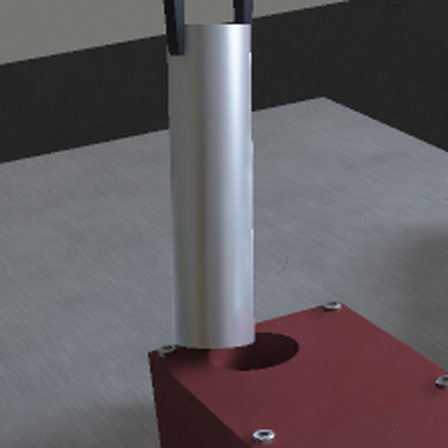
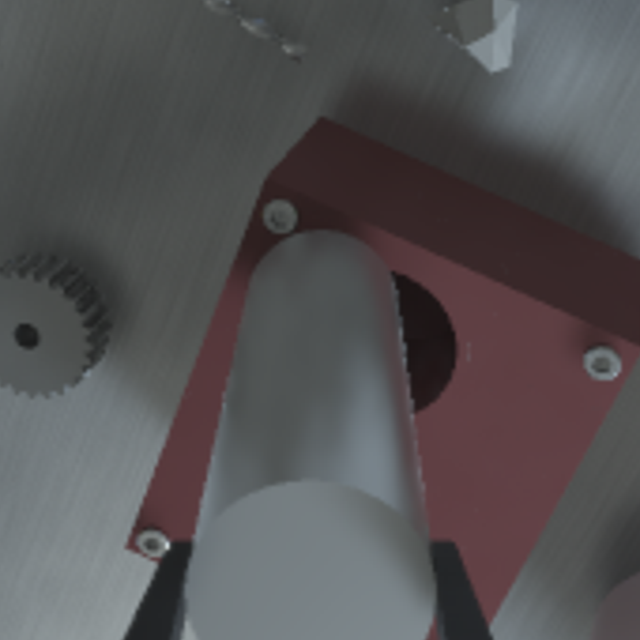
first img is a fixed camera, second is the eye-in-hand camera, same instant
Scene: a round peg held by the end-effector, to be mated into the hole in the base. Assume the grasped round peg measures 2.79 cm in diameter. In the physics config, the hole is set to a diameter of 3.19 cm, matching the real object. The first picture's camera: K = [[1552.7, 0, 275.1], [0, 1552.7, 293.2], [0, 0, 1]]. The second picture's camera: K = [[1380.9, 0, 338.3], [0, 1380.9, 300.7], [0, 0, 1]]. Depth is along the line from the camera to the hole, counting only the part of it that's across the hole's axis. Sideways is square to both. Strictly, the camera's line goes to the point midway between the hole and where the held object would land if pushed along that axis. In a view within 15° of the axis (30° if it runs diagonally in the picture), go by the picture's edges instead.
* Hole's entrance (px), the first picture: (253, 351)
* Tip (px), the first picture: (213, 341)
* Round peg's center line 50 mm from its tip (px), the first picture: (211, 196)
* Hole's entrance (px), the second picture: (373, 345)
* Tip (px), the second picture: (321, 303)
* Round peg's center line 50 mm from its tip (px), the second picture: (318, 403)
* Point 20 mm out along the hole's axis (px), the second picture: (351, 392)
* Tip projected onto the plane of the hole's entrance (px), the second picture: (328, 293)
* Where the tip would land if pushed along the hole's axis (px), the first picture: (215, 354)
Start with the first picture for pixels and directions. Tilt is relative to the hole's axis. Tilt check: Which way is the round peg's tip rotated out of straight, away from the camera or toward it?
The tip is rotated 13° toward the camera.
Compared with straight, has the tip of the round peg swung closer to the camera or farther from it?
closer
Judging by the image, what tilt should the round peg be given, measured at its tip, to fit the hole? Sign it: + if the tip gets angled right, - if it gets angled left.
6°
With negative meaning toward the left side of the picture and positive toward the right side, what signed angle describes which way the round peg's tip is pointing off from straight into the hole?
-6°
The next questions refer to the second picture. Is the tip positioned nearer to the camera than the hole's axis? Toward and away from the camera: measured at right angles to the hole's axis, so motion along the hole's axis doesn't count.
Yes
